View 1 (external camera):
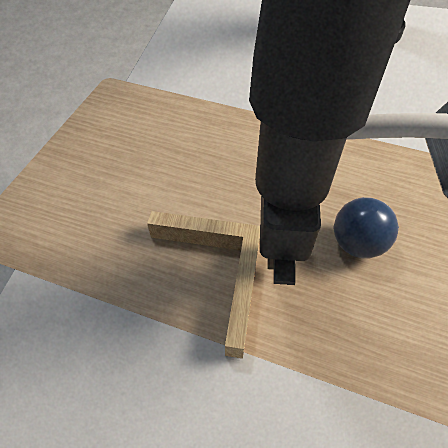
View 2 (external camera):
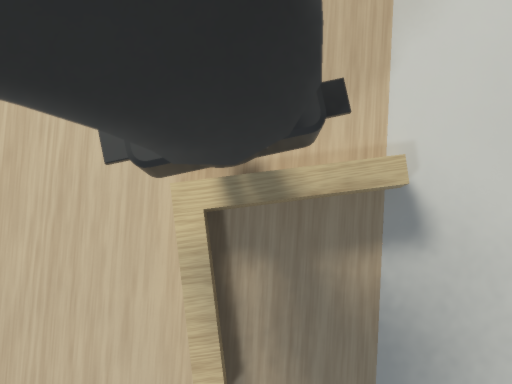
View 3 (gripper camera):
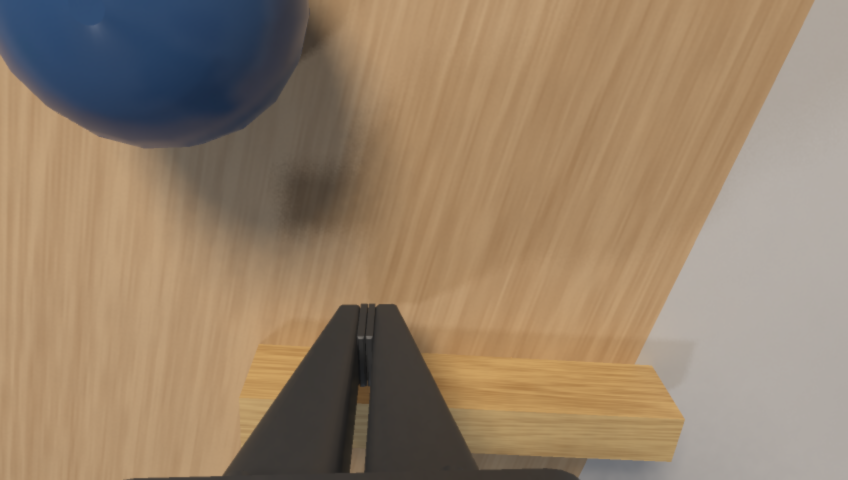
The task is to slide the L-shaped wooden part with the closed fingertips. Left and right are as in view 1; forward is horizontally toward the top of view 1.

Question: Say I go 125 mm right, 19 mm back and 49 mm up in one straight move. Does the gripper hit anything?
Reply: No
